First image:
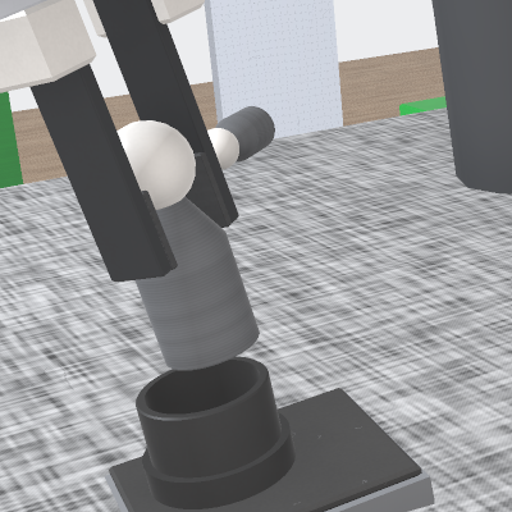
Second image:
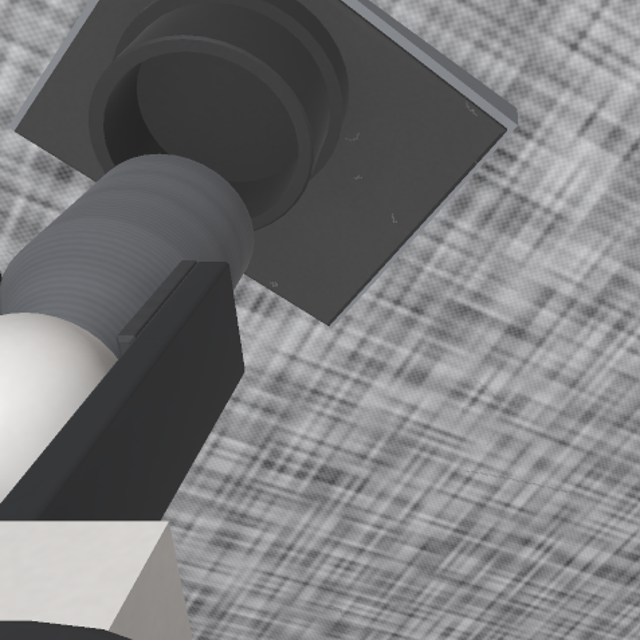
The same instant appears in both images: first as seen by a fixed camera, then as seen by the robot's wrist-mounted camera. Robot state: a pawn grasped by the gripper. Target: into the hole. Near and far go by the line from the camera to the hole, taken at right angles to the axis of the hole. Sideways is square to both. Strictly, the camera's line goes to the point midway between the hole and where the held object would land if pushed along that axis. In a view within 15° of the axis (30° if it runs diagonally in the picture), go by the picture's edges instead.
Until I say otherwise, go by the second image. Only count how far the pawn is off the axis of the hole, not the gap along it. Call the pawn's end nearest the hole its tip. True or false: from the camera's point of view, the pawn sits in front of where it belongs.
False
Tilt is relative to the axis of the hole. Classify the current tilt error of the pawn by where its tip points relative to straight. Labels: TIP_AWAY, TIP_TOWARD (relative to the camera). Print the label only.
TIP_AWAY
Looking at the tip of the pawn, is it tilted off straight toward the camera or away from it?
Away
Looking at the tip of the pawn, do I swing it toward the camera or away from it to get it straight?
Toward
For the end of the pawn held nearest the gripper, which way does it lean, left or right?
left
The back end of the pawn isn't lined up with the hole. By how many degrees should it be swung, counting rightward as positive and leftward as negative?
+4°
